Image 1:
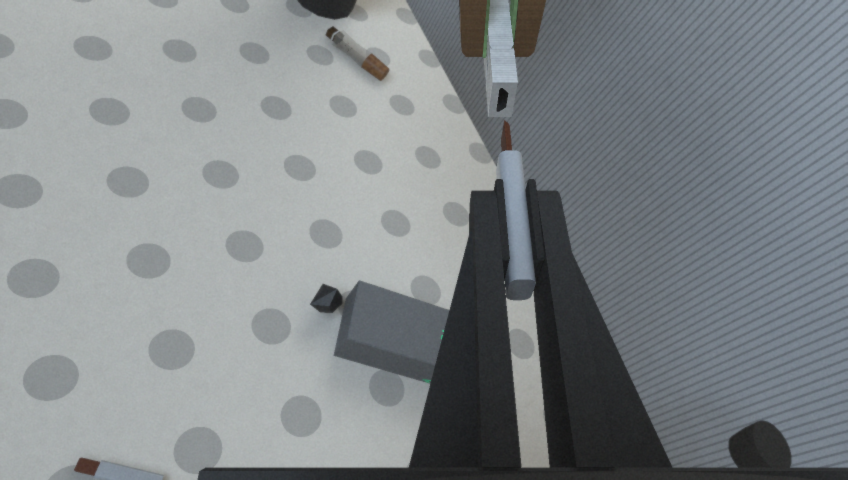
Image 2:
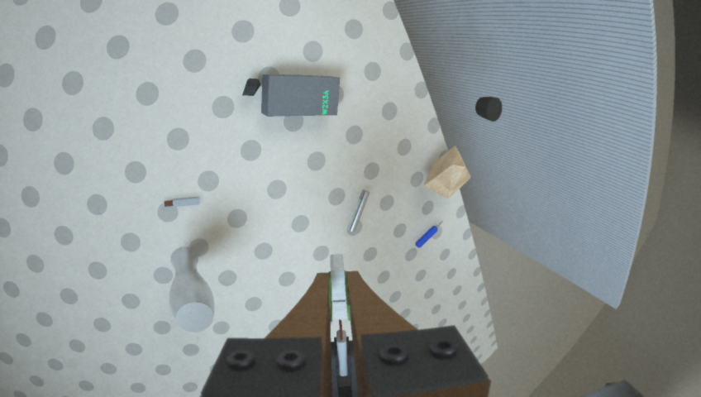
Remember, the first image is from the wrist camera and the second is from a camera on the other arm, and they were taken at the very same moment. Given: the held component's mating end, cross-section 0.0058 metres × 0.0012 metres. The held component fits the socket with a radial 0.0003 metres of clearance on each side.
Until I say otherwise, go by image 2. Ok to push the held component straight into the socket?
Yes. It's lined up and straight, so guide it straight in.
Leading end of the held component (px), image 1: (505, 129)
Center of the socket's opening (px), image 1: (502, 100)
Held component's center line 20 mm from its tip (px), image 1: (513, 216)
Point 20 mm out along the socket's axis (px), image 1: (510, 181)
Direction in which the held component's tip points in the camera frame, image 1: [0.00, -0.85, 0.52]
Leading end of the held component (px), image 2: (340, 323)
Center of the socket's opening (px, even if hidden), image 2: (339, 310)
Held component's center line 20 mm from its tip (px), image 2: (342, 352)
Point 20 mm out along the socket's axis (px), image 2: (341, 342)
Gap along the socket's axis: 7.5 mm
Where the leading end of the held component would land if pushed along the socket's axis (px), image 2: (339, 310)
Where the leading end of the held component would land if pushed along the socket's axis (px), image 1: (502, 100)
